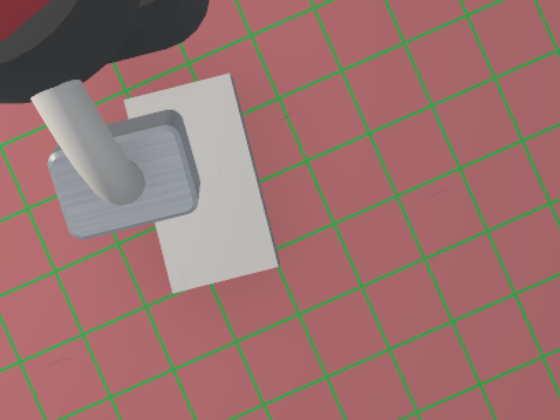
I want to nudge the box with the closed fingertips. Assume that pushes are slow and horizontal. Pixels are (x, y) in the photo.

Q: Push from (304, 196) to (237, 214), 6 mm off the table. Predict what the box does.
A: It slides, and turns clockwise by about 20° (seen from above).
